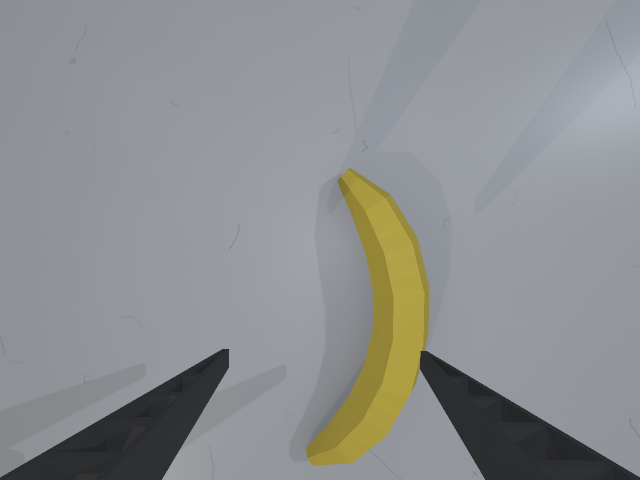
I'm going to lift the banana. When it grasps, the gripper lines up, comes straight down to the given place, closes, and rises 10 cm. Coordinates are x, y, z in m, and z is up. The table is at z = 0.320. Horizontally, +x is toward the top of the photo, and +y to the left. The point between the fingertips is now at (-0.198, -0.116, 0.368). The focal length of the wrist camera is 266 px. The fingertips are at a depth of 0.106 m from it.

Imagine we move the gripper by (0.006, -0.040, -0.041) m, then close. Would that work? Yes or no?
Yes
